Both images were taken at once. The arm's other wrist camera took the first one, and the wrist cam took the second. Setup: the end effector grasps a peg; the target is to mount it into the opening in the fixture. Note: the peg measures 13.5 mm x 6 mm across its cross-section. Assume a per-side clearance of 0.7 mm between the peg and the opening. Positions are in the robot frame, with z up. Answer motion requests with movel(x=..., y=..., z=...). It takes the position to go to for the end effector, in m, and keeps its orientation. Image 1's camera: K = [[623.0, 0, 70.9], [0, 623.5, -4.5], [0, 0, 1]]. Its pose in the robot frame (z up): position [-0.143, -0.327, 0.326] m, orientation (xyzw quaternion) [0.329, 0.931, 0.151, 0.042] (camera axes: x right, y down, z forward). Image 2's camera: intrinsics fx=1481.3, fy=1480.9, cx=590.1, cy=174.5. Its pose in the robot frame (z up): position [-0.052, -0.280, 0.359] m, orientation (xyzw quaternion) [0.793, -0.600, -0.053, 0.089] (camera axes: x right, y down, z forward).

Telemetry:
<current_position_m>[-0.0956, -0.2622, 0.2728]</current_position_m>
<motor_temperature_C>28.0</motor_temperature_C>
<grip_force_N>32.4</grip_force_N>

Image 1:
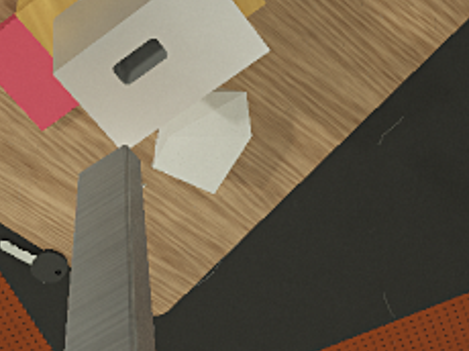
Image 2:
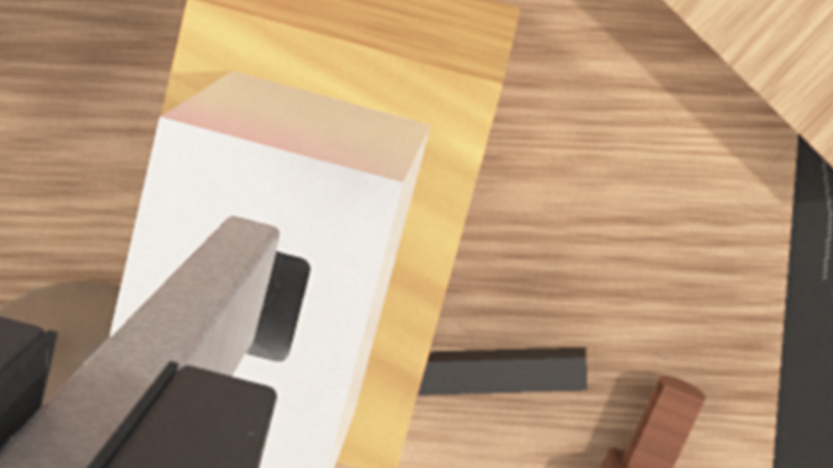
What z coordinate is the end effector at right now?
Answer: 0.2728 m
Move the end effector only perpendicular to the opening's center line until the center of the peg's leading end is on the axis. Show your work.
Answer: Now at [-0.0956, -0.2622, 0.2728]
Move by [-0.0143, -0.0001, 0.0000]
x: -0.0956 - 0.0143 = -0.1099
y: -0.2622 - 0.0001 = -0.2623
z: 0.2728 + 0.0000 = 0.2728
=> movel(x=-0.1099, y=-0.2623, z=0.2728)
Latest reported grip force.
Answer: 32.4 N
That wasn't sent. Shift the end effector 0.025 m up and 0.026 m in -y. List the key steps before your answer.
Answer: Now at [-0.0956, -0.2622, 0.2728]
Move by [0.0000, -0.0260, 0.0250]
x: -0.0956 + 0.0000 = -0.0956
y: -0.2622 - 0.0260 = -0.2882
z: 0.2728 + 0.0250 = 0.2978
=> movel(x=-0.0956, y=-0.2882, z=0.2978)
